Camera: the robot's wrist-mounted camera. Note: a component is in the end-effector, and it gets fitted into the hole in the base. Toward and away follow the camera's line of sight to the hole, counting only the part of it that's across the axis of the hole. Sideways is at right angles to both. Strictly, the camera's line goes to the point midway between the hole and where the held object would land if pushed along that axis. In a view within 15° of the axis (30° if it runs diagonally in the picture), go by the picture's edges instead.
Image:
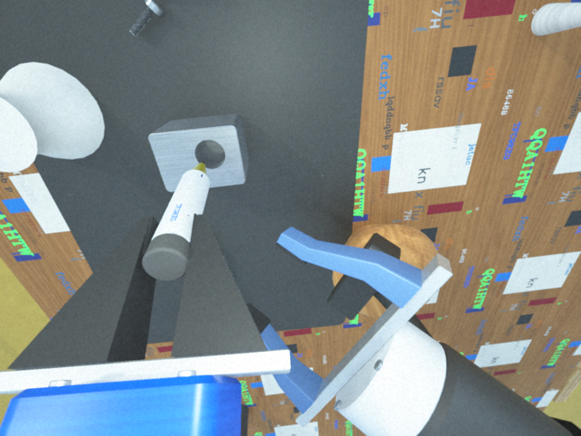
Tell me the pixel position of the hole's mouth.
(210, 154)
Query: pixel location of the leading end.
(203, 161)
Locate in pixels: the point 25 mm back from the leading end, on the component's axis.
(198, 175)
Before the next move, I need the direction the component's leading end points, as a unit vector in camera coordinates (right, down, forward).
[-0.14, -0.53, 0.84]
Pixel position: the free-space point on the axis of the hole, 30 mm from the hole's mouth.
(202, 168)
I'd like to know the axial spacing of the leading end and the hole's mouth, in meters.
0.0096
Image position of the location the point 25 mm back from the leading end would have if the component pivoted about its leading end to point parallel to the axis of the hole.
(195, 174)
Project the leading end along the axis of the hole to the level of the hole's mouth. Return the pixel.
(205, 157)
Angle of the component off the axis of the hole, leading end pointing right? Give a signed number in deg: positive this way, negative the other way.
-3.9
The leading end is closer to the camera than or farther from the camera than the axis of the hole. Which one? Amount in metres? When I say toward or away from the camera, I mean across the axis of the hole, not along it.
0.0035 m farther
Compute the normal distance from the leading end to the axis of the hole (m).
0.0039
